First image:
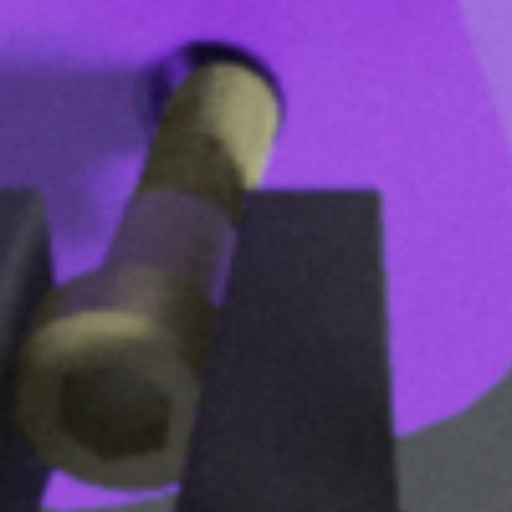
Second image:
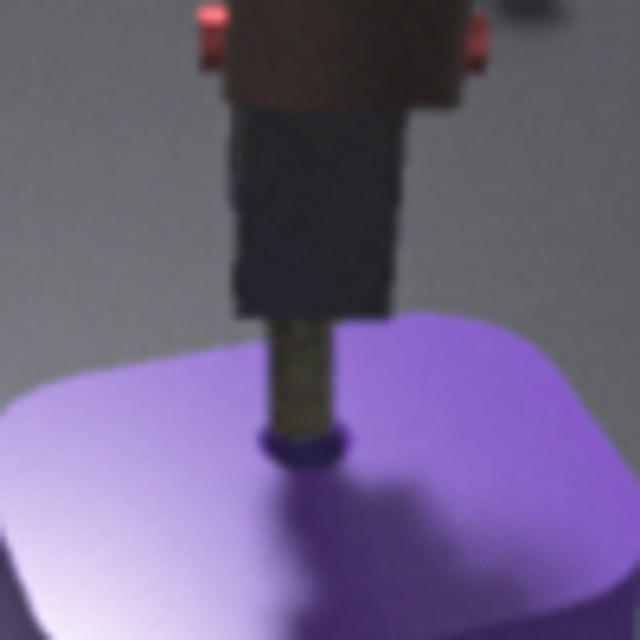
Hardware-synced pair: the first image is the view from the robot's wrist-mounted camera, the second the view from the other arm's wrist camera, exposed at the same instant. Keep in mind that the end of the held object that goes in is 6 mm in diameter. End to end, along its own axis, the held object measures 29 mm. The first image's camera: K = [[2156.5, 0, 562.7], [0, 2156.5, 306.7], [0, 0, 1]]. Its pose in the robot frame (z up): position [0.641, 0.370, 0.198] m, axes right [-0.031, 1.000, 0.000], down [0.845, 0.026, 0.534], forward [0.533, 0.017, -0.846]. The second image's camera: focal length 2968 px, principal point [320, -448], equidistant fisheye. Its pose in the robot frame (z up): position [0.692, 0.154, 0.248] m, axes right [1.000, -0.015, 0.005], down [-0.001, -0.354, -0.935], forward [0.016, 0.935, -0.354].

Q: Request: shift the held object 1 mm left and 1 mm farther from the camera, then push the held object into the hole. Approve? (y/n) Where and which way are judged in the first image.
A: Yes. It's already straight, so go ahead.

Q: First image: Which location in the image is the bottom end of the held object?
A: [225, 112]

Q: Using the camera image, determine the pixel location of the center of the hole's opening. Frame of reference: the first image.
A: [210, 104]

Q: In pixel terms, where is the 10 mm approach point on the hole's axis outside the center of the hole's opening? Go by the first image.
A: [183, 194]

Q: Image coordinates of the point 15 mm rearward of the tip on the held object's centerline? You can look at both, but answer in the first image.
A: [173, 251]

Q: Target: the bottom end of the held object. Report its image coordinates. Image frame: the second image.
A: [301, 418]

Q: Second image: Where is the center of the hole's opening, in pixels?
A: [305, 440]

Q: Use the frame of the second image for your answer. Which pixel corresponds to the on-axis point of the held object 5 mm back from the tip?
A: [300, 372]

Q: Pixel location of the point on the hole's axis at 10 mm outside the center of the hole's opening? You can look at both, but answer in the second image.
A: [305, 345]

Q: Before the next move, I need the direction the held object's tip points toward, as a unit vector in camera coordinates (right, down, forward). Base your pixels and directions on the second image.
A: [0.01, 0.92, 0.38]

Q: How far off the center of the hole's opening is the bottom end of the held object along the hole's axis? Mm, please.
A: 2 mm

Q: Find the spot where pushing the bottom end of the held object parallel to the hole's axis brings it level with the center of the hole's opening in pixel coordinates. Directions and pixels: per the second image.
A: [301, 433]

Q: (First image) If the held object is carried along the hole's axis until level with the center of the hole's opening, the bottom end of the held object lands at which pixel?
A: [228, 99]
